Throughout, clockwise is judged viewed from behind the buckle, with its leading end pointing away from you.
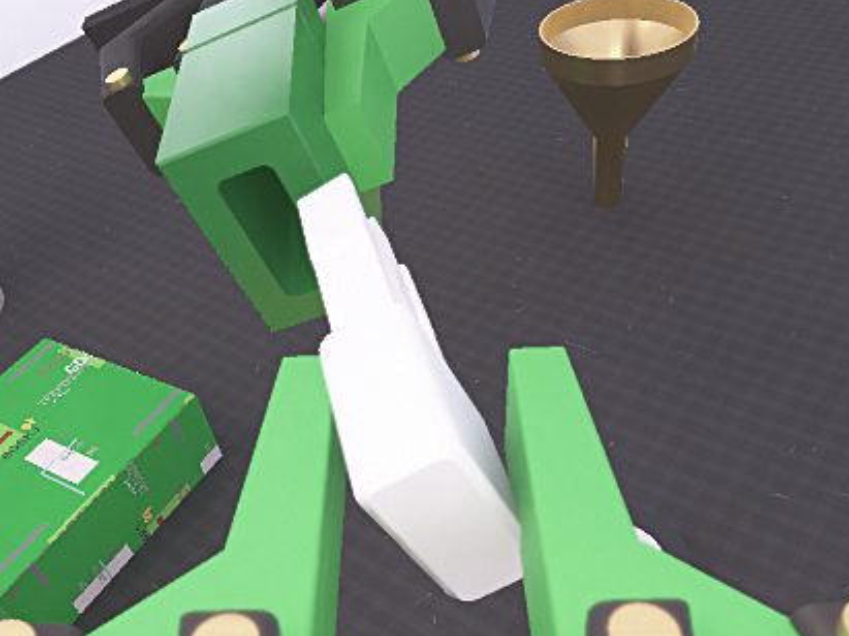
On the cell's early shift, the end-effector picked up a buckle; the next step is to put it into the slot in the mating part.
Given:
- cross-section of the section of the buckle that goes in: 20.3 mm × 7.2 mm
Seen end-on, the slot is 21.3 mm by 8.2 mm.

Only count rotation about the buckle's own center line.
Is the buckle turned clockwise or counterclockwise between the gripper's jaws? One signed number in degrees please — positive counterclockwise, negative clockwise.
24
